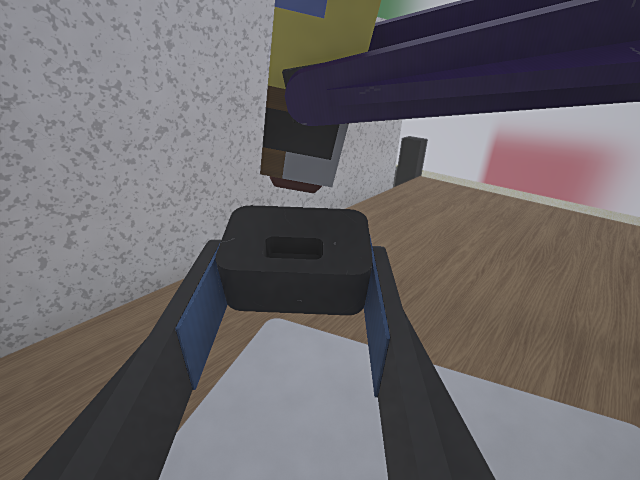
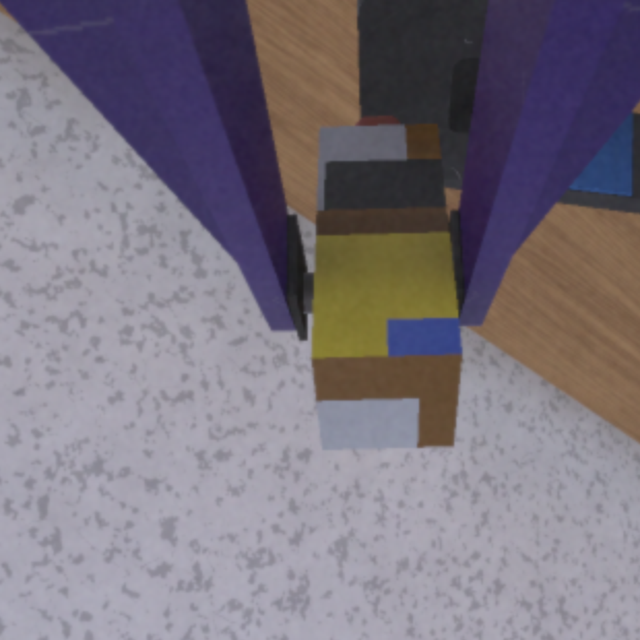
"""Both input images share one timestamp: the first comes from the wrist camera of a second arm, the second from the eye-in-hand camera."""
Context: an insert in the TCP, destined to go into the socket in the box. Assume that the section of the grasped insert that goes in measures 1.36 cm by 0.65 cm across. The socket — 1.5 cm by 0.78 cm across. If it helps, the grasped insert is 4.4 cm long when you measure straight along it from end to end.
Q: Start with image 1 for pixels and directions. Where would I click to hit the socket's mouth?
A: [293, 247]
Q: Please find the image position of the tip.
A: [295, 184]
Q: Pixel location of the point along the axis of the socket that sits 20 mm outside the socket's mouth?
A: [290, 178]
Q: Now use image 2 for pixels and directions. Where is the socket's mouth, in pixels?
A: [477, 97]
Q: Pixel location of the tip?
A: [378, 149]
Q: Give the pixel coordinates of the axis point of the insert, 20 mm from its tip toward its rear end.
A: [382, 249]
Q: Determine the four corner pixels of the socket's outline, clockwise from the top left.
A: [454, 58], [510, 57], [497, 132], [447, 133]
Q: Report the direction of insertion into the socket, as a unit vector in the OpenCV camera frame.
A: [-0.02, -0.85, 0.52]
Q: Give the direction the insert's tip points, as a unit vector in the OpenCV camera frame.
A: [-0.02, -0.75, 0.66]
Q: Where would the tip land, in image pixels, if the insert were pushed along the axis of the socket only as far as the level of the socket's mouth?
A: [377, 101]
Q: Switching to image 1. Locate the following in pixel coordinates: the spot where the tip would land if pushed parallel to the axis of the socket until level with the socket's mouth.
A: [296, 212]
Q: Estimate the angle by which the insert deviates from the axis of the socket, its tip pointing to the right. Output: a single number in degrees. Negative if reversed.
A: -10
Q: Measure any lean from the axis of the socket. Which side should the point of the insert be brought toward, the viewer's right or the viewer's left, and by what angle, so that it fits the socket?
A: The viewer's right, 10°
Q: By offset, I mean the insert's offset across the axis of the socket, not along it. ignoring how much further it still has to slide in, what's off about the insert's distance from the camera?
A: it's too far
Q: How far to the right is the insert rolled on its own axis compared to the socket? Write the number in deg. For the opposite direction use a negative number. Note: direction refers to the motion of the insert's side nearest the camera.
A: 1
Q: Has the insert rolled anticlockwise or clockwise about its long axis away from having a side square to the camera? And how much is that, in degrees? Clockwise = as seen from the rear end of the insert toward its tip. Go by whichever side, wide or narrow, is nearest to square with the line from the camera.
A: 1 deg anticlockwise
